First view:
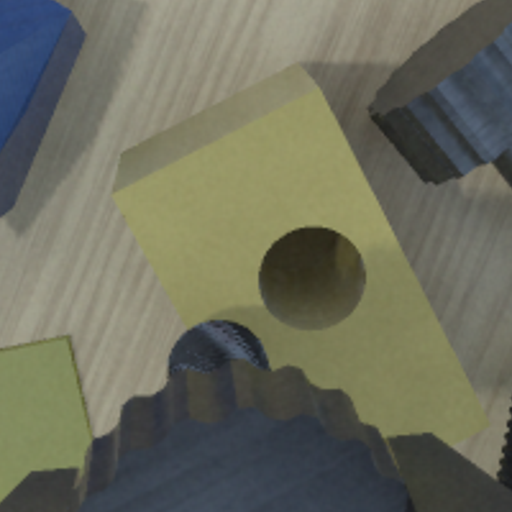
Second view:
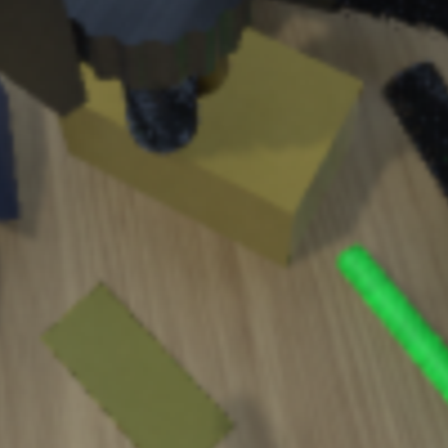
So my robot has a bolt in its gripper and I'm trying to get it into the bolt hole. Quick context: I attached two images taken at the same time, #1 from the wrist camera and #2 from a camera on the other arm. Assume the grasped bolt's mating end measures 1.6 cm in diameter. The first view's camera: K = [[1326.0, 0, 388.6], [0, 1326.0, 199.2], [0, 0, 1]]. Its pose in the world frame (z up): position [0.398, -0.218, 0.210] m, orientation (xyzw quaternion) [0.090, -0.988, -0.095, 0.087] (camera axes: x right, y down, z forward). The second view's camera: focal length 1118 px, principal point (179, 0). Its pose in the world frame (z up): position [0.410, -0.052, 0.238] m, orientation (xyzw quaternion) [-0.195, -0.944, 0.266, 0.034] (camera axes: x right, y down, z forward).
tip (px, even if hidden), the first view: (217, 366)
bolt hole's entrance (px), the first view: (312, 279)
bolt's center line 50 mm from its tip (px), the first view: (235, 501)
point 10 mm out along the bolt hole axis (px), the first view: (318, 296)
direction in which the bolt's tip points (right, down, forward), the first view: [-0.17, -0.20, 0.96]
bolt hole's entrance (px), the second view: (193, 64)
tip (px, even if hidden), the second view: (163, 123)
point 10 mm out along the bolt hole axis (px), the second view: (191, 44)
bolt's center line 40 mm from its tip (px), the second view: (154, 33)
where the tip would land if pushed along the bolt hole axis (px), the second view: (164, 136)
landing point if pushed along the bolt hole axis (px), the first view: (216, 351)

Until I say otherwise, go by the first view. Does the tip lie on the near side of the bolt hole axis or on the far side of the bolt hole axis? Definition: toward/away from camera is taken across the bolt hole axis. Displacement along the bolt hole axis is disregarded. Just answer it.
far side

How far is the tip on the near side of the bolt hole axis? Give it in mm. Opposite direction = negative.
-8.3
